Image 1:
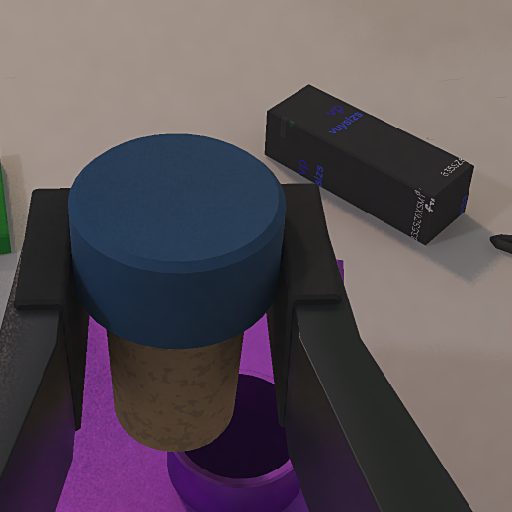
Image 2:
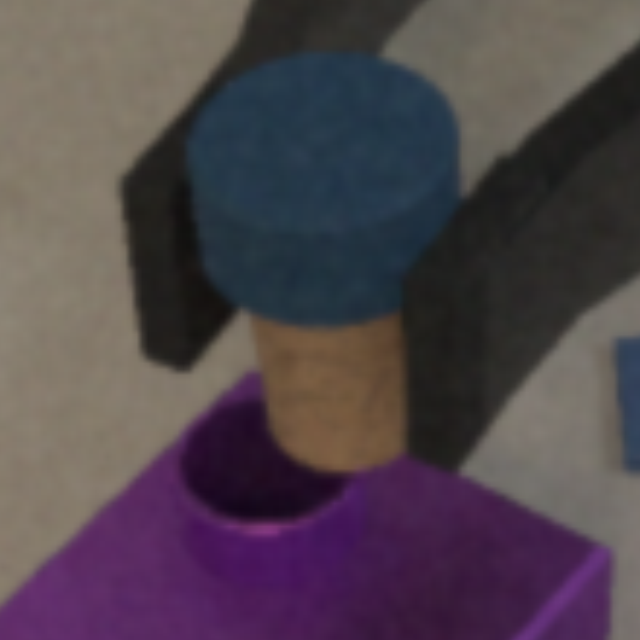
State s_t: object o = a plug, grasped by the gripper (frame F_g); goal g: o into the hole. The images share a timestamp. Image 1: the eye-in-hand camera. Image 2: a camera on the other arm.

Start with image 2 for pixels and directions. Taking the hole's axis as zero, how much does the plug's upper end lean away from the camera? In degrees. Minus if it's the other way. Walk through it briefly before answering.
If it were straight, the plug would be seen about 45° from end-on
It's seen about 44° from end-on
Its upper end leans 45 - 44 = 1° nearer to the camera, so its tip points further from the camera
Answer: -1
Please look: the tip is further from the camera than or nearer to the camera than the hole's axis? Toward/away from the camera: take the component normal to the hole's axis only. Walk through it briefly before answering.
Image 2: tip at (349, 411), hole at (266, 458)
Image 1: tip at (174, 401), hole at (237, 423)
Let g be the gap along the axis, d the offset away from image 2's camera, and s the offset to the right in image 2
s ≈ 10.3 mm
In image 2 it looks 4.5 mm out along the axis: 0.69 g + 0.72 d - 0.02 s = 4.5
In image 1 it looks 2.7 mm out along the axis: 0.6 g - 0.63 d - 0.5 s = 2.7
Solving: g = 9.9 mm, d = -3.0 mm
Answer: nearer
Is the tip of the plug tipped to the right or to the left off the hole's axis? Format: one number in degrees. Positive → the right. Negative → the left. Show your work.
Tip at (349, 411)
30 mm back along its center line: (329, 217)
If it were straight, that would be at (338, 214)
The difference has a component of 8.8 px to the left
At about 9.29 px/mm, that's 8.8 / 9.29 = 0.9 mm
Its upper end leans asin(0.9 / 30) = 2° that way, so its tip points to the right
Answer: 2
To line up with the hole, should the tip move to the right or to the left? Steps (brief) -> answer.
Tip at (349, 411), hole at (266, 458)
Gap along the axis ≈ 9.9 mm
Pushed straight in, it lands at (353, 469)
Its miss has a component of 85.8 px to the right
Scale that way ≈ 8.32 px/mm
Offset = 85.8 / 8.32 = 10.3 mm
Answer: left
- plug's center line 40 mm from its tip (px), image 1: (176, 201)
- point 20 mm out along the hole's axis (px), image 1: (241, 341)
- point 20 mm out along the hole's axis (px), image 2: (254, 336)
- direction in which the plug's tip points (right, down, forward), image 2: [0.09, 0.61, 0.79]
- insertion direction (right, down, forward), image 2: [0.06, 0.62, 0.78]
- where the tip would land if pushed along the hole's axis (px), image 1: (174, 439)
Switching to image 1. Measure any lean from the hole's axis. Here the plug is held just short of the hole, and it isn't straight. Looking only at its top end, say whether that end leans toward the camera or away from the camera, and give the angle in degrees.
Away from the camera, 2°
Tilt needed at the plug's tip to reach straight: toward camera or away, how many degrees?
Away, 2°
